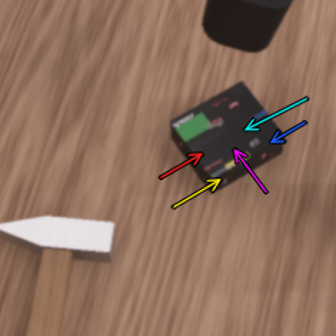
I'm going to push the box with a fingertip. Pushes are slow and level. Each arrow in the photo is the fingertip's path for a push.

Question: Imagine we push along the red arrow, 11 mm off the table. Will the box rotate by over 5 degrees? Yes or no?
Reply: No
